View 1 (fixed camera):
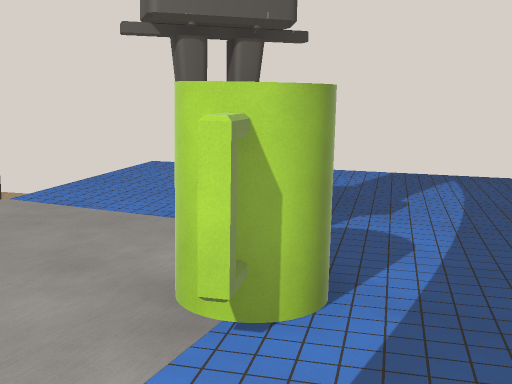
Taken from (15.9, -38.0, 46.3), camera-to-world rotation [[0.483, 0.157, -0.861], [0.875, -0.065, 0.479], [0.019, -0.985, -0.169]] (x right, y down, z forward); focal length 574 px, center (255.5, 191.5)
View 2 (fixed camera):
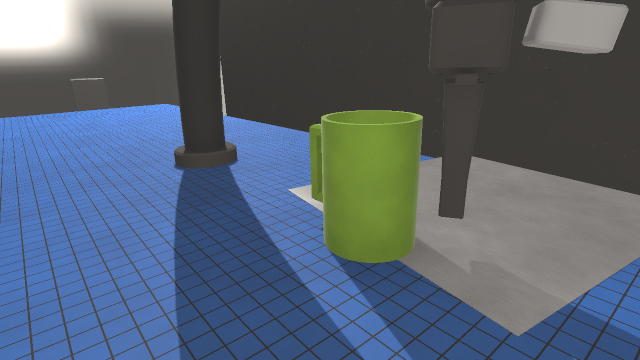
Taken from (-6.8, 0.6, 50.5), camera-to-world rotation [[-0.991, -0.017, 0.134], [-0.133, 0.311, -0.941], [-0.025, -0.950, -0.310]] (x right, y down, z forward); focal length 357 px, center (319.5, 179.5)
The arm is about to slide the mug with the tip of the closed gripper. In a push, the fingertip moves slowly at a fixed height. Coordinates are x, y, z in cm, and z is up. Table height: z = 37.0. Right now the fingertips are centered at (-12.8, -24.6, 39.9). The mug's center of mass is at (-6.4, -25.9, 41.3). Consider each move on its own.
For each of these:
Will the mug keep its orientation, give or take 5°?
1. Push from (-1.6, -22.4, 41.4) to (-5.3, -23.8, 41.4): No.
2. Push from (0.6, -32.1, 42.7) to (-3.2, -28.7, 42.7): Yes.
